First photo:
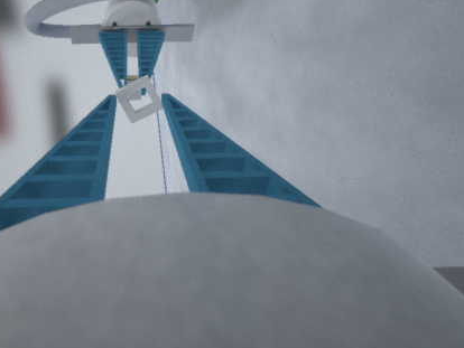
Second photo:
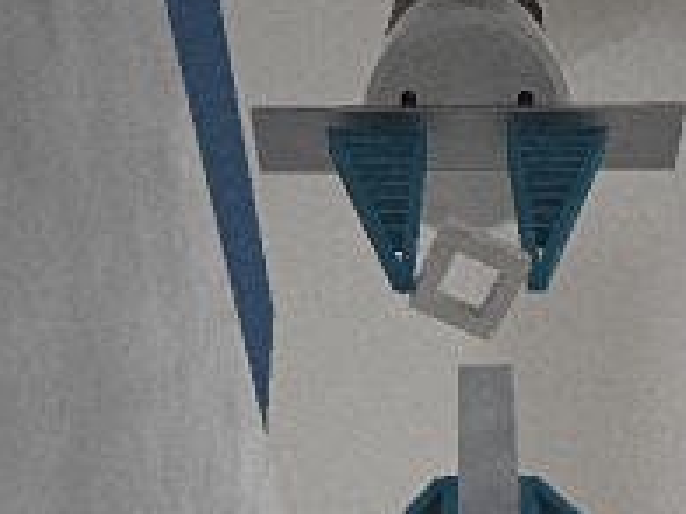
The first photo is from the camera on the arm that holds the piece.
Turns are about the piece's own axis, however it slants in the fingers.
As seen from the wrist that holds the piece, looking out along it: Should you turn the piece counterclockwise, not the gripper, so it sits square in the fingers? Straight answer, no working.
no
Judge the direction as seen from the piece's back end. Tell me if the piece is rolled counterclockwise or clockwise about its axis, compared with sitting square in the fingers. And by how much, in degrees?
26.4 deg counterclockwise
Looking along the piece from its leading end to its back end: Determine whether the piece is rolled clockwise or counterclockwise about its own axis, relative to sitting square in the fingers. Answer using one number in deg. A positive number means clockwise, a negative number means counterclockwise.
26.4
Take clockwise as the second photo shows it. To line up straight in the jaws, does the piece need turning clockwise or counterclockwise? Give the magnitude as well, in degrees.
26.4 deg counterclockwise
